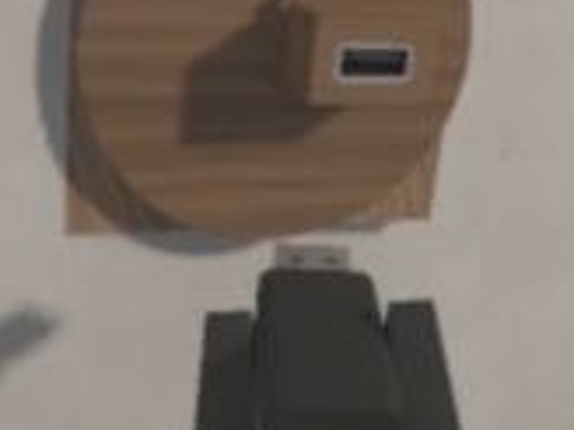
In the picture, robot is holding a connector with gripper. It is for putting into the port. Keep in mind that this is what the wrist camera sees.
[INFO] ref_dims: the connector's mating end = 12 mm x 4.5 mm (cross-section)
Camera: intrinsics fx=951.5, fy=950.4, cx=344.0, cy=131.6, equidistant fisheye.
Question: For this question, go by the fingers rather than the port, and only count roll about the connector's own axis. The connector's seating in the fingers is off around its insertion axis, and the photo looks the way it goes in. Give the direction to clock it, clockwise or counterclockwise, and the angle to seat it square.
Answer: counterclockwise, 8°

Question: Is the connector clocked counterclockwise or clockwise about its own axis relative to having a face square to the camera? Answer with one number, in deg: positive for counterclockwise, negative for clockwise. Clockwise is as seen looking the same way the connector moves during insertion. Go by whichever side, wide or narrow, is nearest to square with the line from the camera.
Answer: -10

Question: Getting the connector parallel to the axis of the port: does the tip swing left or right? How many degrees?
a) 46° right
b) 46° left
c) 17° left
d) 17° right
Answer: c

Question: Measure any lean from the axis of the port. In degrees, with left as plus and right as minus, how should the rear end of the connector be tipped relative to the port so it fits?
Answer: -17°

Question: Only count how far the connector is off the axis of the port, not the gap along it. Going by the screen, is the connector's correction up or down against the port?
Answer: The correction is up on the screen.

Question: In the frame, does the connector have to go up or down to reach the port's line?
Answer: It has to go up in the frame.
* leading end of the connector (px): (311,256)
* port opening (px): (374,63)
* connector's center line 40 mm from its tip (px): (327,397)
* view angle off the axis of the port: 28°
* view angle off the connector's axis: 26°
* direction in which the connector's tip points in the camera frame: [-0.08, -0.32, 0.94]
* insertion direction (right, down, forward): [-0.36, -0.33, 0.87]
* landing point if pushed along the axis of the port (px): (285,223)
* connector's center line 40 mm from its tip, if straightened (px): (416,392)
